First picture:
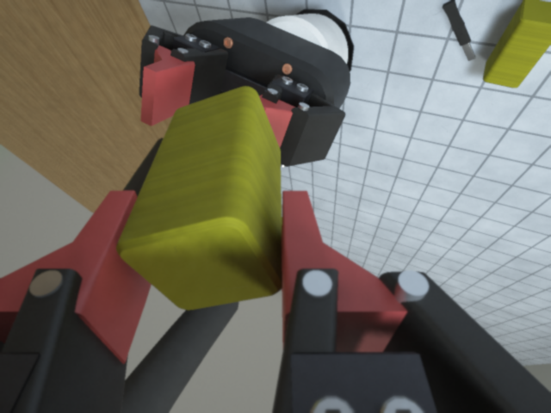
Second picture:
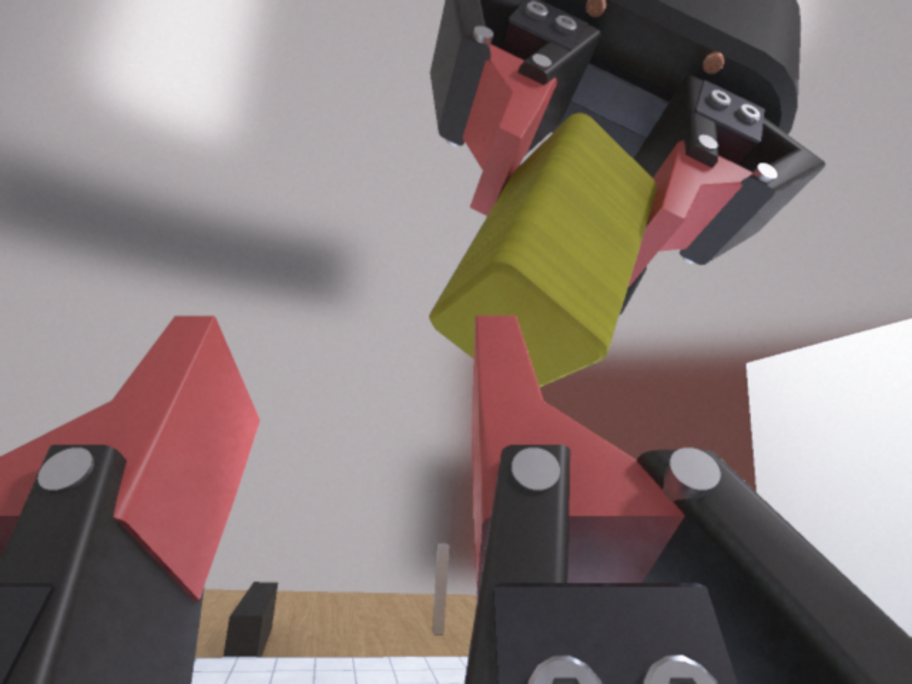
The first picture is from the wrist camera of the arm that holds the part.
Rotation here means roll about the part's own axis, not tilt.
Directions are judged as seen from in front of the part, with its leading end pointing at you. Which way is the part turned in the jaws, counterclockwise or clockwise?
Clockwise
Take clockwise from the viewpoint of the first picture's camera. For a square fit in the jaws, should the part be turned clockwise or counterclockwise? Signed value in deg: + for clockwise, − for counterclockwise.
18.9
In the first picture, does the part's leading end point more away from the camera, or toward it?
Away
